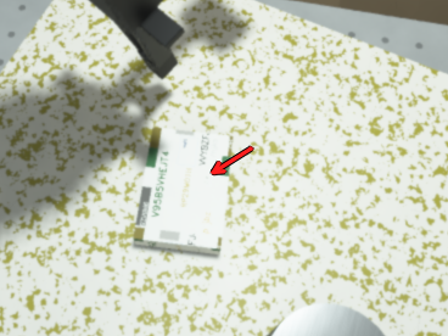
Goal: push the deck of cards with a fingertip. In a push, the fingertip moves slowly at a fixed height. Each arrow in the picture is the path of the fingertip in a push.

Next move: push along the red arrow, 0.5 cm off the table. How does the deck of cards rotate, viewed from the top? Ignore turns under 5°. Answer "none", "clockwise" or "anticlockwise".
anticlockwise
